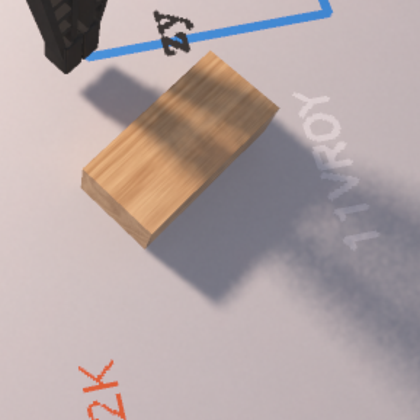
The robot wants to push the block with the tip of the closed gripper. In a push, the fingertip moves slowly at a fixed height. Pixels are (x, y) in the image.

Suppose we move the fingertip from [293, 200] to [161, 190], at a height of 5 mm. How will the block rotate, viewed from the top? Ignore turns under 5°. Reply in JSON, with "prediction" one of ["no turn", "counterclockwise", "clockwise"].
{"prediction": "clockwise"}
